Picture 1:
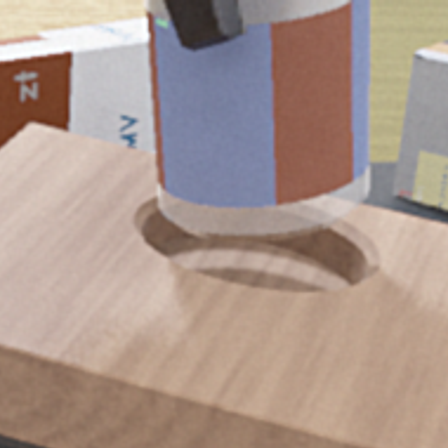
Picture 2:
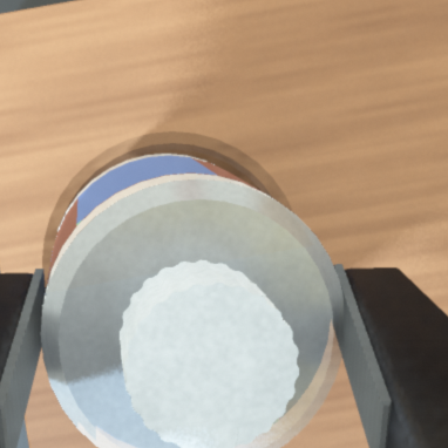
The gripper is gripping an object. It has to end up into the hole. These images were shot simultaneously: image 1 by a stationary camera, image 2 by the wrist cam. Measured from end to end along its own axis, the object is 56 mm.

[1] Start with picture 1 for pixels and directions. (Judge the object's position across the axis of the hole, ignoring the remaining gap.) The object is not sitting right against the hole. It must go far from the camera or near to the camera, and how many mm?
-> Near to the camera, by 1 mm.

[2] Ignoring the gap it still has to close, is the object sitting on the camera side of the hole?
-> No

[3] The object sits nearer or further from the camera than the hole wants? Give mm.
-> Further, 1 mm.

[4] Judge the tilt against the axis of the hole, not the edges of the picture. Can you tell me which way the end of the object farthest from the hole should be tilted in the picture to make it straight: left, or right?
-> Right

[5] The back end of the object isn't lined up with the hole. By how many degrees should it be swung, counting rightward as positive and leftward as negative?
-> +14°
